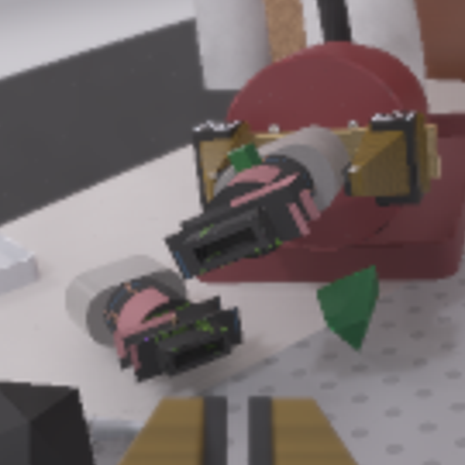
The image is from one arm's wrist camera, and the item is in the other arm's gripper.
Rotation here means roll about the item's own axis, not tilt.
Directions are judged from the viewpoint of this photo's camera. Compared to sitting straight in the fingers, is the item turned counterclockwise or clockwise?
Counterclockwise

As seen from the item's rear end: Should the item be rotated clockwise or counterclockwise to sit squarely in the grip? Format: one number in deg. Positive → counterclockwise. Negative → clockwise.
20

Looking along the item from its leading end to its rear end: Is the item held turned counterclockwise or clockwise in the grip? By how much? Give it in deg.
20° counterclockwise
